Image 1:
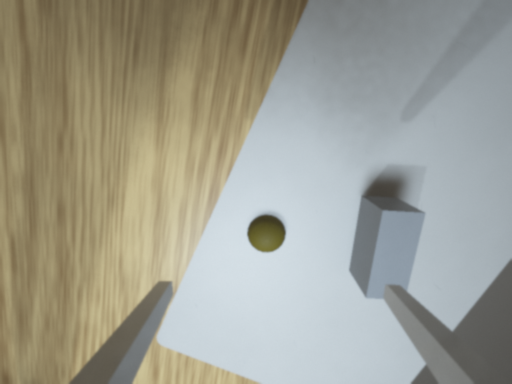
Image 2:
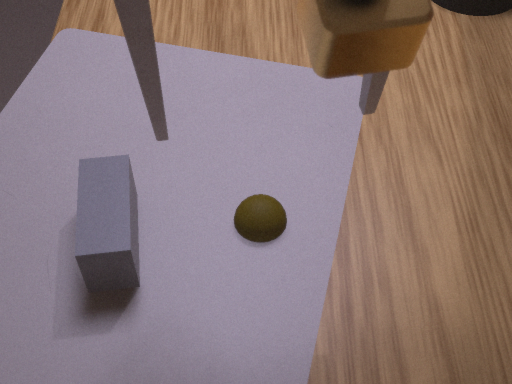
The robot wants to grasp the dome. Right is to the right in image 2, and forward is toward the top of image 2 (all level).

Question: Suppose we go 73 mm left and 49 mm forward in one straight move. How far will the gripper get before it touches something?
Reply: All the way
